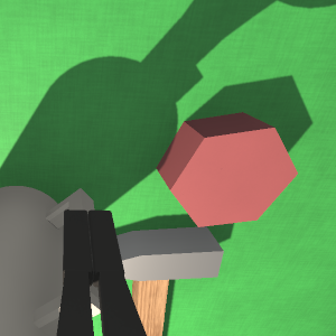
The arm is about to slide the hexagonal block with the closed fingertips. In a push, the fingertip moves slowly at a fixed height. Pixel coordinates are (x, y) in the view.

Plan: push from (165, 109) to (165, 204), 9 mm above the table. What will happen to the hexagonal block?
It slides, and turns counterclockwise by about 25° (seen from above).
